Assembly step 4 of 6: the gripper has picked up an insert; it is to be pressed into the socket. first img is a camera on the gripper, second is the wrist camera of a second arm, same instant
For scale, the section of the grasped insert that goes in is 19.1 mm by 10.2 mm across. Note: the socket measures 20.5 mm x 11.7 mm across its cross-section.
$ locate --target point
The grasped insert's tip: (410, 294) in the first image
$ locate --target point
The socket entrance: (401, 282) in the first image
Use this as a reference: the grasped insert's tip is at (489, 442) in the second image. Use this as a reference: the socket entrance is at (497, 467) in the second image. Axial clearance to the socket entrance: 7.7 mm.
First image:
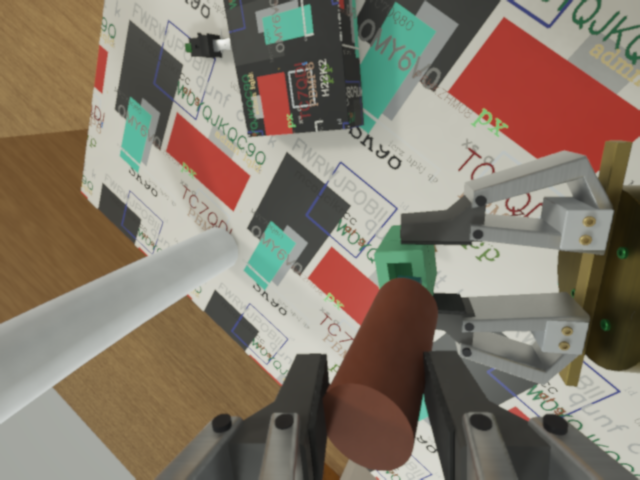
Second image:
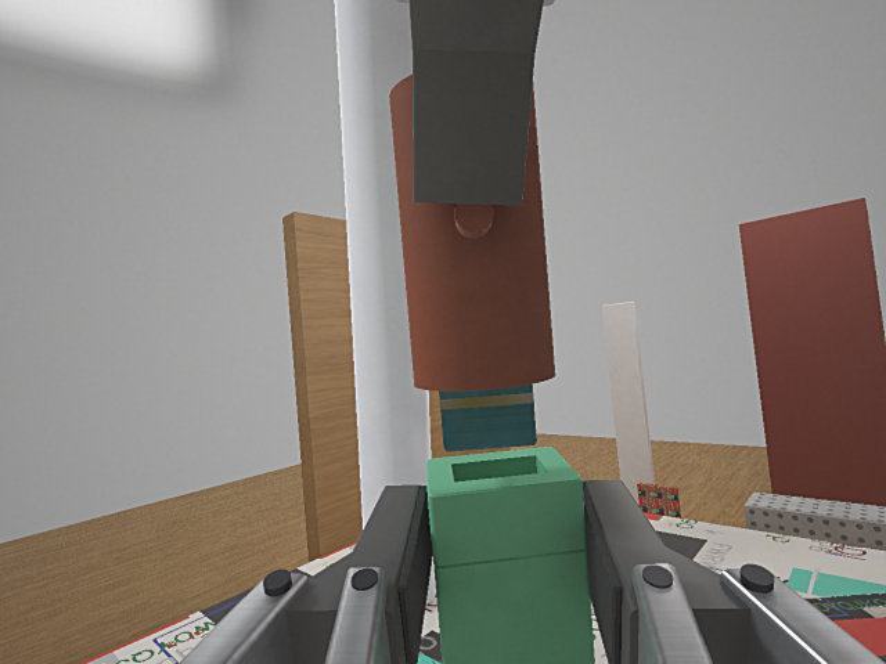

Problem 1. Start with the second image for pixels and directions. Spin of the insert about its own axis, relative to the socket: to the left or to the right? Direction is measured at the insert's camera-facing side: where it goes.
left

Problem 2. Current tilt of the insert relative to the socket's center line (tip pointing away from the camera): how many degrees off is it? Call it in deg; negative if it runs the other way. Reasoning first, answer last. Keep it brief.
If it were straight, the insert would be seen about 73° from end-on
It's seen about 74° from end-on
Its back end leans 74 - 73 = 1° further from the camera, so its tip points nearer to the camera
Answer: -1

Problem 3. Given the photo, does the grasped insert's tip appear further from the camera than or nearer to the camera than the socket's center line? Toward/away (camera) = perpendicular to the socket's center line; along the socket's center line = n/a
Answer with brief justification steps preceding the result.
The second image: tip at (489, 442), socket at (497, 467)
The first image: tip at (410, 294), socket at (401, 282)
Let g be the gap along the axis, d the offset away from the second image's camera, and s the offset to the right in the second image
s ≈ -1.4 mm
In the second image it looks 5.4 mm out along the axis: 0.94 g + 0.34 d = 5.4
In the first image it looks 5.6 mm across the axis (right is positive): -0.95 d - 0.31 s = 5.6
Solving: g = 7.7 mm, d = -5.4 mm
Answer: nearer

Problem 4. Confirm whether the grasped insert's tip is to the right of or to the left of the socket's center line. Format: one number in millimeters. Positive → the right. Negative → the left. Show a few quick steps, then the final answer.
Tip at (489, 442), socket at (497, 467)
Gap along the axis ≈ 7.7 mm
Pushed straight in, it lands at (492, 477)
Its miss has a component of 6.2 px to the left
Scale that way ≈ 4.54 px/mm
Offset = 6.2 / 4.54 = 1.4 mm
Answer: -1.4
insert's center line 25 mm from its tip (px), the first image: (400, 325)
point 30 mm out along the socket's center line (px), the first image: (388, 317)
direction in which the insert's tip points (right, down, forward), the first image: [0.38, -0.34, 0.86]
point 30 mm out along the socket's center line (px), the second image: (487, 336)
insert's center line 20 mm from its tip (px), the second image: (481, 349)
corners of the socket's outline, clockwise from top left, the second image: (450, 464), (535, 455), (548, 472), (454, 482)
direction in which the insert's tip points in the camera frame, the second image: [0.08, 1.00, 0.03]
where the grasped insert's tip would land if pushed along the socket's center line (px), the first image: (413, 286)

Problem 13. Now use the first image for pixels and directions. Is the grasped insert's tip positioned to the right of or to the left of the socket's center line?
right
